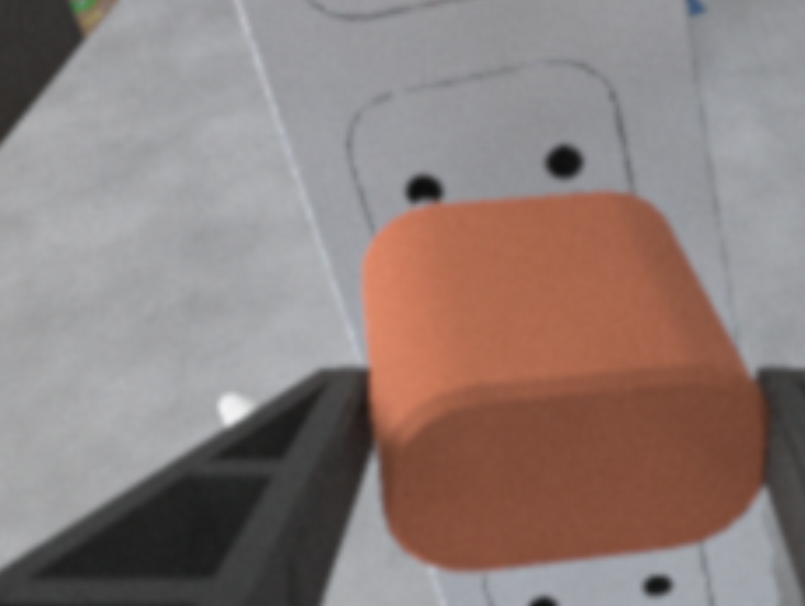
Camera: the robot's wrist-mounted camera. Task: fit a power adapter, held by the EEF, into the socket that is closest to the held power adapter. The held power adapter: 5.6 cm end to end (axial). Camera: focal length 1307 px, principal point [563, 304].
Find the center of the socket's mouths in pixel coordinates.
[494, 177]
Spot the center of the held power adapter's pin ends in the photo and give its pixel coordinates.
[500, 209]
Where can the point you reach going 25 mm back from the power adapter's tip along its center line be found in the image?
[530, 307]
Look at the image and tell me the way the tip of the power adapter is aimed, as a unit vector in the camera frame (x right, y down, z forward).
[-0.17, -0.50, 0.85]
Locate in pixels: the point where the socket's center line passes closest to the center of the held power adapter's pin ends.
[494, 204]
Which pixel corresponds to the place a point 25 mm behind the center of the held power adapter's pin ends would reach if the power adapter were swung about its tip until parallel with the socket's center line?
[503, 311]
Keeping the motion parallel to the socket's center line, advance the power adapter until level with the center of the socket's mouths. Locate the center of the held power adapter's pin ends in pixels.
[499, 181]
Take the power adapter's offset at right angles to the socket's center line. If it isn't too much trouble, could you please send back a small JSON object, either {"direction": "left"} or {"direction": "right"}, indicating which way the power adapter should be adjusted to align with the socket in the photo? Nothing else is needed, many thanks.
{"direction": "left"}
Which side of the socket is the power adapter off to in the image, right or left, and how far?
Right, 1 mm
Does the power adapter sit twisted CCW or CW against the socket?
It sits twisted 11° CW.
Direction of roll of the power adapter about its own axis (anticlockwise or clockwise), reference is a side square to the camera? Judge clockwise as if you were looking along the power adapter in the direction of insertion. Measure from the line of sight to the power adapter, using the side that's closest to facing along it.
Clockwise
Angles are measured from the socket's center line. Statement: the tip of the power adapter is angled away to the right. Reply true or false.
false
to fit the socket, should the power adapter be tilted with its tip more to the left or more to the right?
right
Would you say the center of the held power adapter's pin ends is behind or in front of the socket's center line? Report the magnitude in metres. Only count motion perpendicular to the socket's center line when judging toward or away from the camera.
0.001 m behind
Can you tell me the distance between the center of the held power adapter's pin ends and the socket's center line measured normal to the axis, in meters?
0.001
